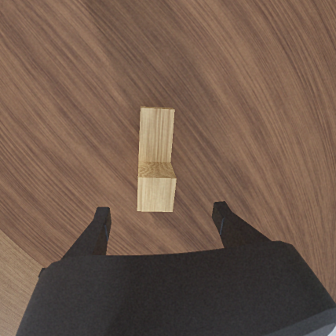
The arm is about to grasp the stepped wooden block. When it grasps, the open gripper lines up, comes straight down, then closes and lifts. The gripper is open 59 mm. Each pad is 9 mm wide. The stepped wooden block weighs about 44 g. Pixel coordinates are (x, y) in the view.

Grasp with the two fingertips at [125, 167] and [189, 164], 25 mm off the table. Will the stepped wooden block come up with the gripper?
Yes
